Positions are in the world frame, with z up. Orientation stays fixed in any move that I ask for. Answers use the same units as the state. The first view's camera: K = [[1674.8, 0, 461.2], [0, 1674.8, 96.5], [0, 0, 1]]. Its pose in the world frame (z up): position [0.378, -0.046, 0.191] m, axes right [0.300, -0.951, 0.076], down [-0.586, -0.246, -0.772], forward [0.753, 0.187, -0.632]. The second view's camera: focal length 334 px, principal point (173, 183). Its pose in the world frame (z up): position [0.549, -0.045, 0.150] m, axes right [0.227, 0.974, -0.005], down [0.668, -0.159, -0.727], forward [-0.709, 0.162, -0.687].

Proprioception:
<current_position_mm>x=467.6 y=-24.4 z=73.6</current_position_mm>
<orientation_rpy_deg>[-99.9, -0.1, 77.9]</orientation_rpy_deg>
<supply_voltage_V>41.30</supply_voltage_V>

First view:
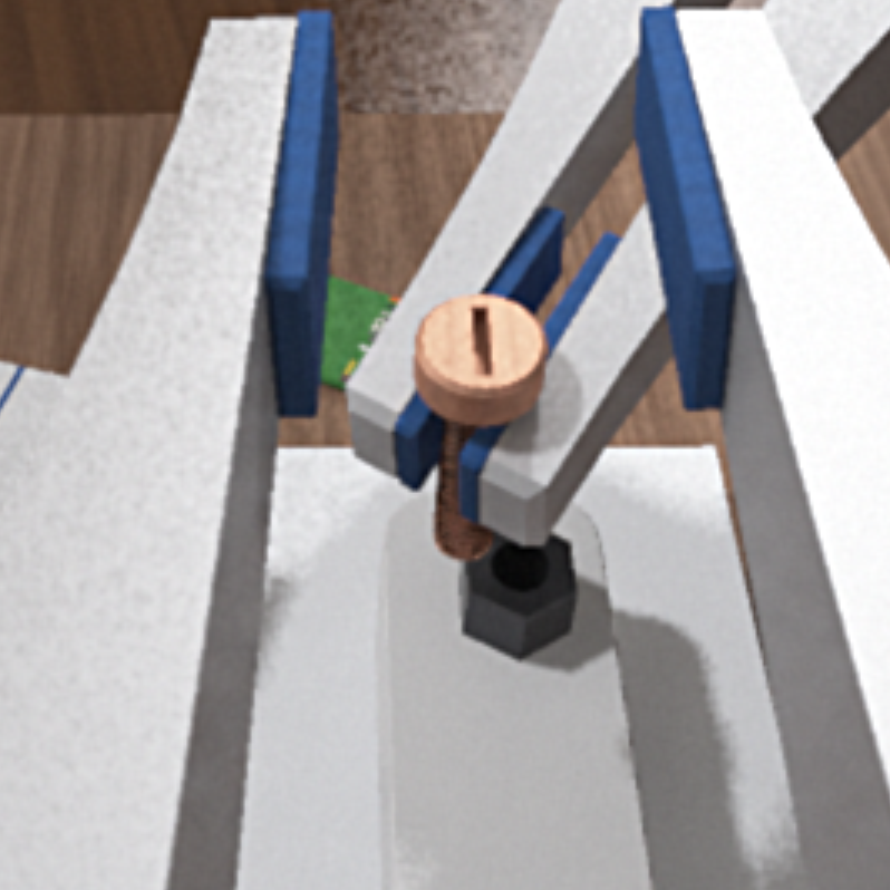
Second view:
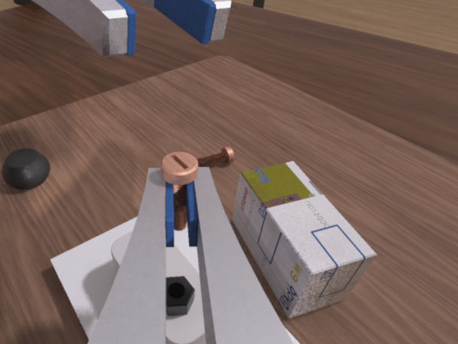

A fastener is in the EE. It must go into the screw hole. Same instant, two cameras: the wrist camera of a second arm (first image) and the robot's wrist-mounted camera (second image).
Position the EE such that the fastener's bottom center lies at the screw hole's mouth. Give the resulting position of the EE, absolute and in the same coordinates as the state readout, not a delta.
x=481.0 y=-28.5 z=52.9
